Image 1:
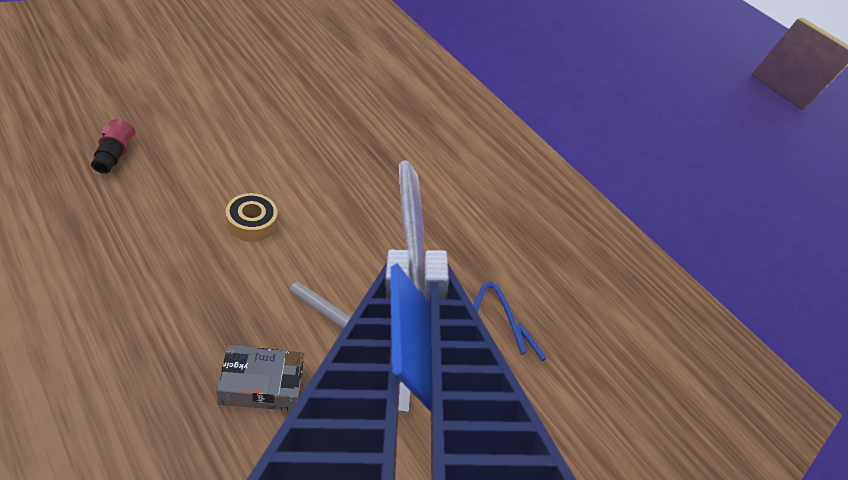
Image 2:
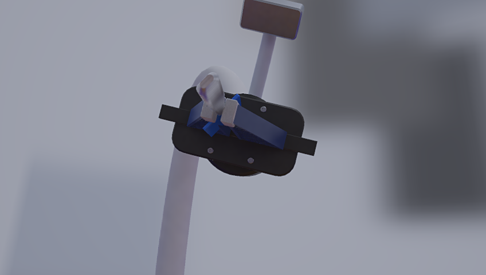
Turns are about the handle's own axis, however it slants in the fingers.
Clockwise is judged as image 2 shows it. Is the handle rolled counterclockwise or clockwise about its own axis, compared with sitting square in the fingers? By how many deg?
clockwise, 30°

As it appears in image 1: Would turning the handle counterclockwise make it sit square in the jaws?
no
